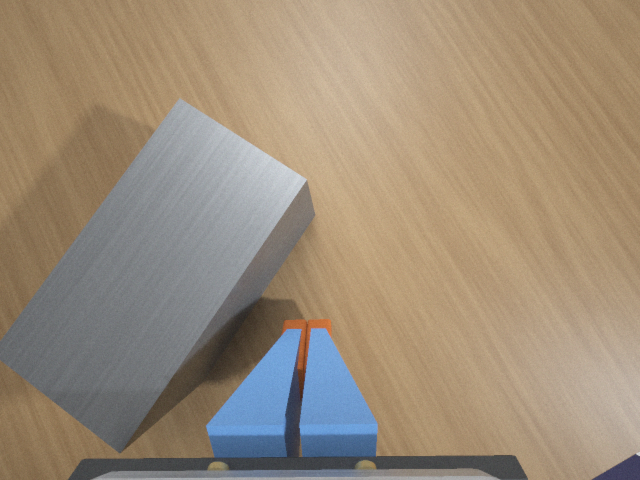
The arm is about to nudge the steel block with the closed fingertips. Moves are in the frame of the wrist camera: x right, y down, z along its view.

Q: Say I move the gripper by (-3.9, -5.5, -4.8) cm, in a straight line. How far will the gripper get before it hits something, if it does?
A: About 2.4 cm
